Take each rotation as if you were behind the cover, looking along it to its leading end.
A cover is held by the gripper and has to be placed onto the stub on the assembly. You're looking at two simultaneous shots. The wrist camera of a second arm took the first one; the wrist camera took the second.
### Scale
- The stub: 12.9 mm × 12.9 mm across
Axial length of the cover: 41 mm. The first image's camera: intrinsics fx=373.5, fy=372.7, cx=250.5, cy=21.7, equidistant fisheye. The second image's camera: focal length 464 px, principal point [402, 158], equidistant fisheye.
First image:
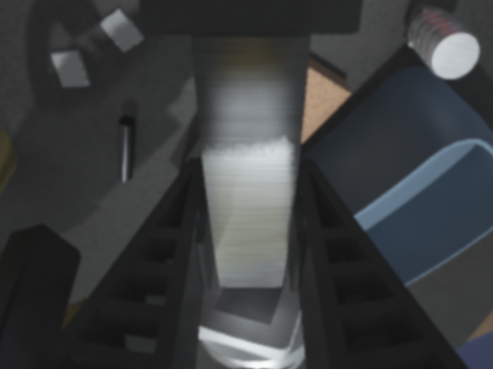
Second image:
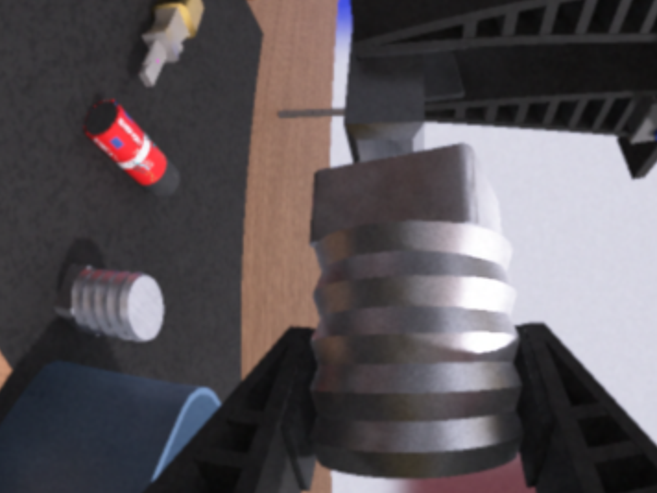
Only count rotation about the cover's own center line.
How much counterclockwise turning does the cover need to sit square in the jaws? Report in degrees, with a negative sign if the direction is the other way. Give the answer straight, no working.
-18
